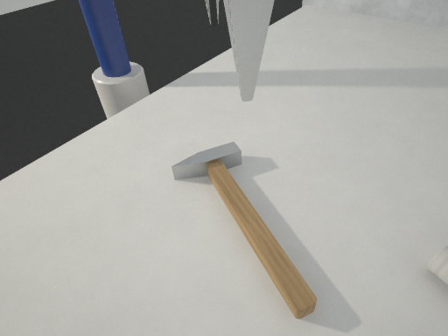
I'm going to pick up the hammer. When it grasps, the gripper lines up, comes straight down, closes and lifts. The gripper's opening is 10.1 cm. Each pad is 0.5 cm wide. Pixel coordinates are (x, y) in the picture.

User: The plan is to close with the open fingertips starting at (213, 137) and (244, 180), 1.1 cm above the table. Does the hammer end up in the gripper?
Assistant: Yes
